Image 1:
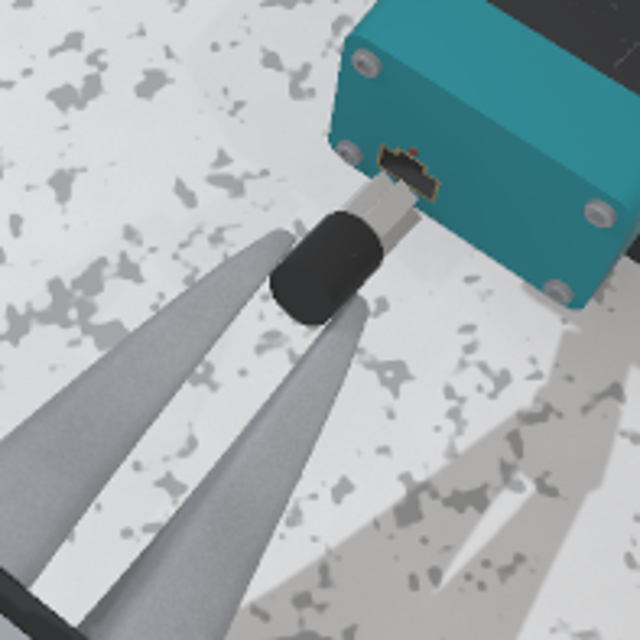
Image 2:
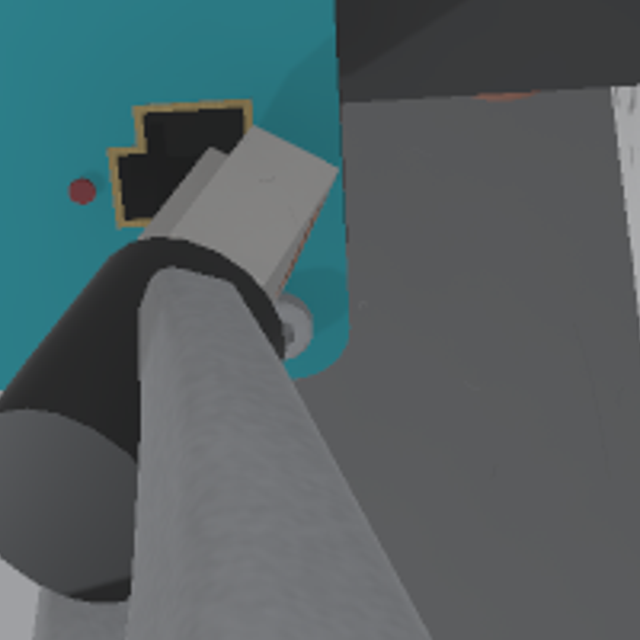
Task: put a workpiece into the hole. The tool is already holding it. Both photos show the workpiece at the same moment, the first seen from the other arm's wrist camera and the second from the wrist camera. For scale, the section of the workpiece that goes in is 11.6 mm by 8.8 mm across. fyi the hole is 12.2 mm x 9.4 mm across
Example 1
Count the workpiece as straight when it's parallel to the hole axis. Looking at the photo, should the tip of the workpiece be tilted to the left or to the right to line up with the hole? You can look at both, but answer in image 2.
To the left.
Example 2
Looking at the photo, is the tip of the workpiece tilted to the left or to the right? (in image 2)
To the right.
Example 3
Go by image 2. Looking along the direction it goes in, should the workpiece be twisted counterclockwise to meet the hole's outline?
Yes.
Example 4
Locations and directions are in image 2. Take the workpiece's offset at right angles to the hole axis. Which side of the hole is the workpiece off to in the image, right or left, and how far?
Right, 5.0 mm
